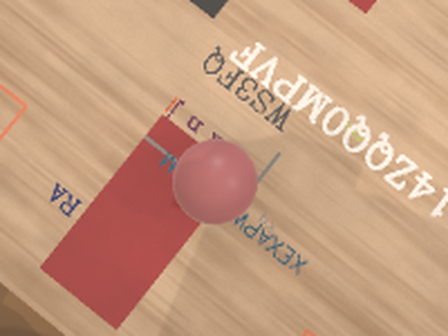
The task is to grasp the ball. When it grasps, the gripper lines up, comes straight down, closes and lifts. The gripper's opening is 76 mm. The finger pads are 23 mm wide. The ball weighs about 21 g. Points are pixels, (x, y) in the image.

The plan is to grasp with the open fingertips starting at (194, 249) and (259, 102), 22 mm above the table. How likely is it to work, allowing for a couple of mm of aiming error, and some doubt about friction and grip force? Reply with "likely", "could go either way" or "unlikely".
likely
